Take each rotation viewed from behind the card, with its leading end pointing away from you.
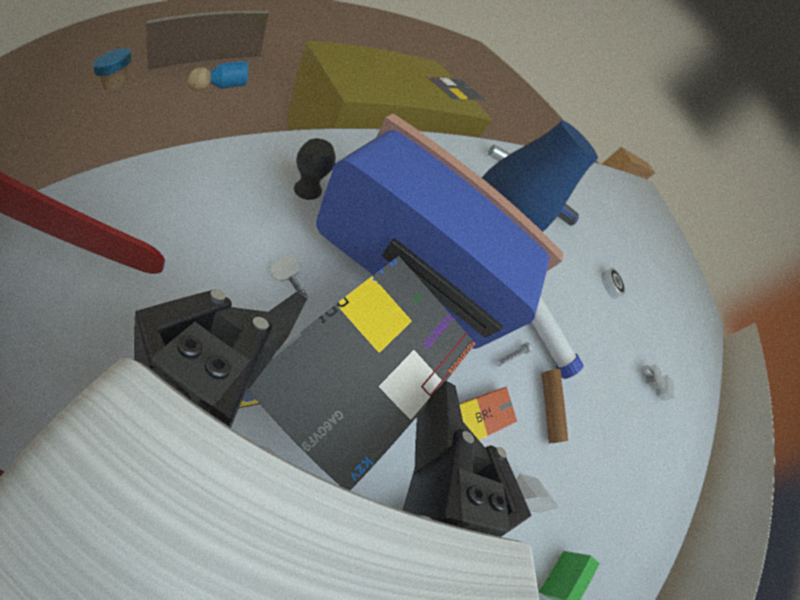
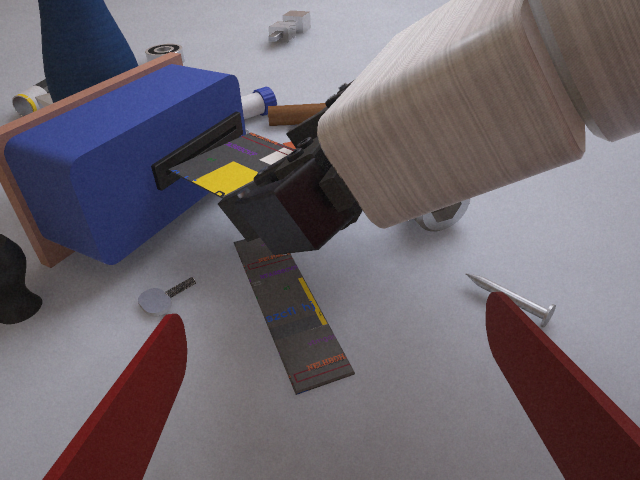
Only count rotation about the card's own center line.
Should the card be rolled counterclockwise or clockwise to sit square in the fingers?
counterclockwise

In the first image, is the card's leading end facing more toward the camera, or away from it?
away
